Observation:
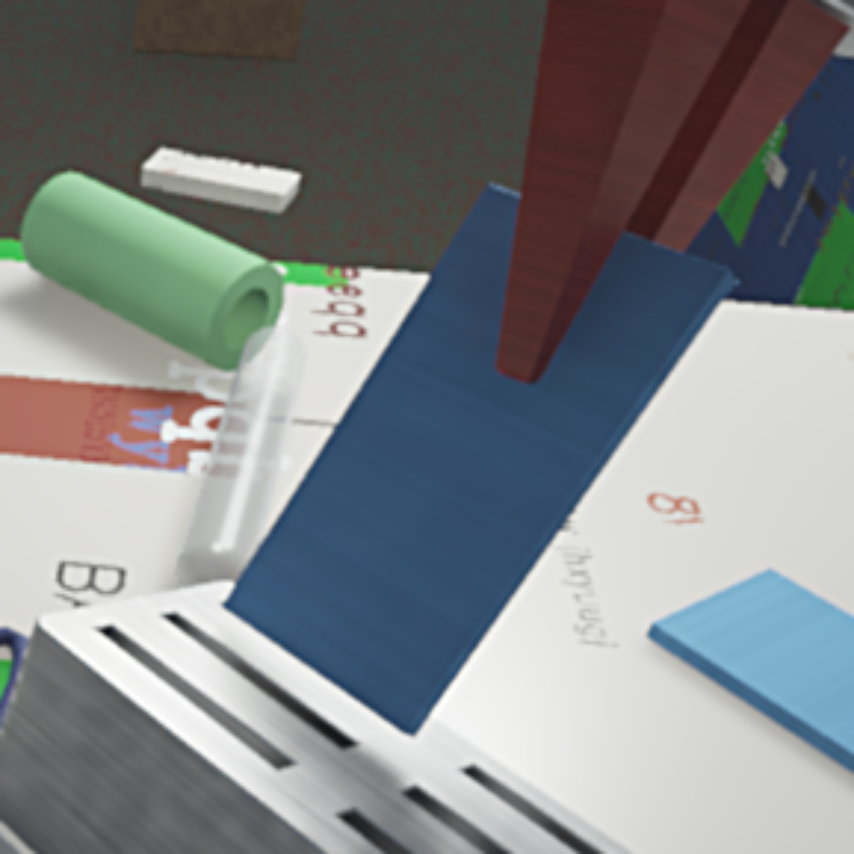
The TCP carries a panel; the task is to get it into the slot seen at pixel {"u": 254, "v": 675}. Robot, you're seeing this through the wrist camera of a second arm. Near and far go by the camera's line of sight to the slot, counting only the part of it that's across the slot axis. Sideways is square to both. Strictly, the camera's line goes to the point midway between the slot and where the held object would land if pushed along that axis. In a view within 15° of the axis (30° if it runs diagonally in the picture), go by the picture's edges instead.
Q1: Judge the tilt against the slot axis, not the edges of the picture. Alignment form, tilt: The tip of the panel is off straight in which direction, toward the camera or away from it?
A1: The tip is off straight by 18.5° toward the camera.

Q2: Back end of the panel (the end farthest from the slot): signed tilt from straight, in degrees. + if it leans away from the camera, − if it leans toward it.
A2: 18.5°

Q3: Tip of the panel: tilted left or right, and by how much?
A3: Left by 9.6°

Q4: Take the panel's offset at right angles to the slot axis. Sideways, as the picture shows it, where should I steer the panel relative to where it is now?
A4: Further left

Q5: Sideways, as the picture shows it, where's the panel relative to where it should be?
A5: Too far right
